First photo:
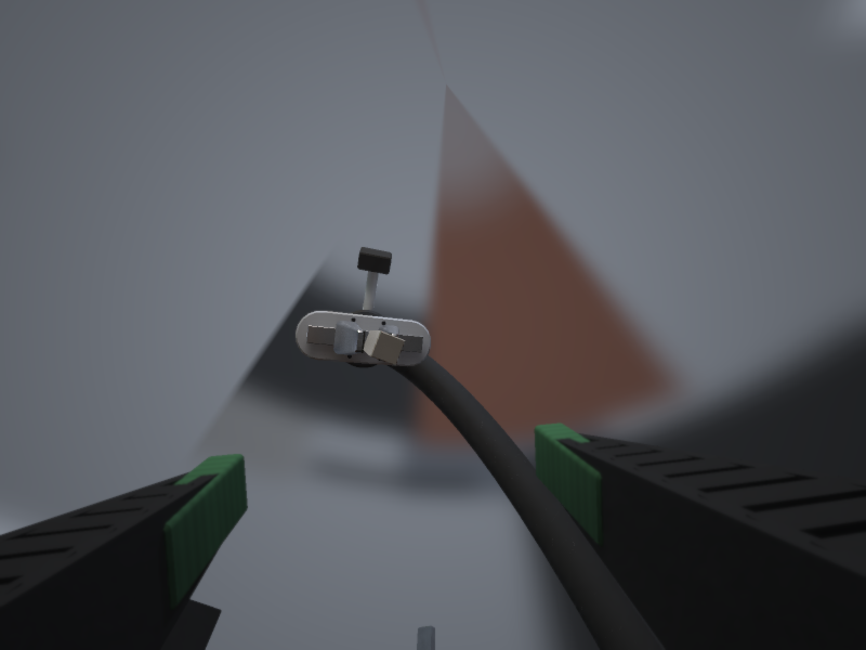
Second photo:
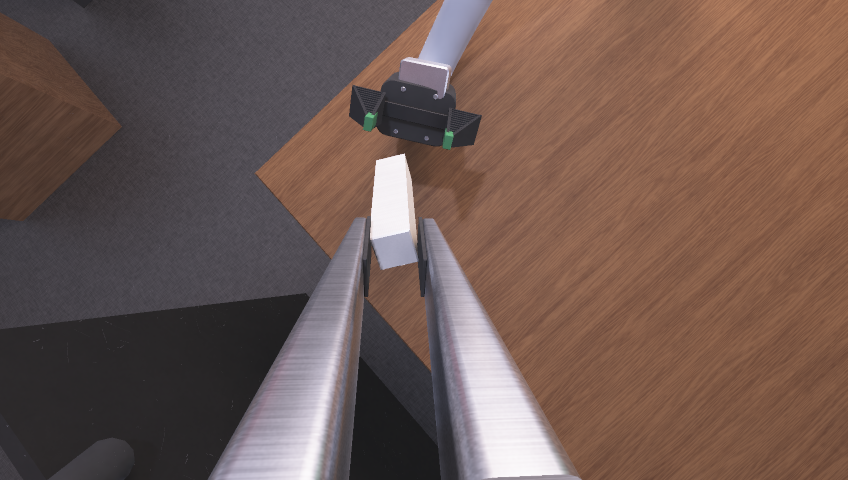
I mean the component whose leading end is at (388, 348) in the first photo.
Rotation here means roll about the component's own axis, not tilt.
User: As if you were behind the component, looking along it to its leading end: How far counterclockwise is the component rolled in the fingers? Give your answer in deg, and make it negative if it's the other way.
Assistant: 16
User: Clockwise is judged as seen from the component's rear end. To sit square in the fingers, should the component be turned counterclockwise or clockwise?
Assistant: Clockwise
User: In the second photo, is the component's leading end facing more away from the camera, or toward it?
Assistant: Away
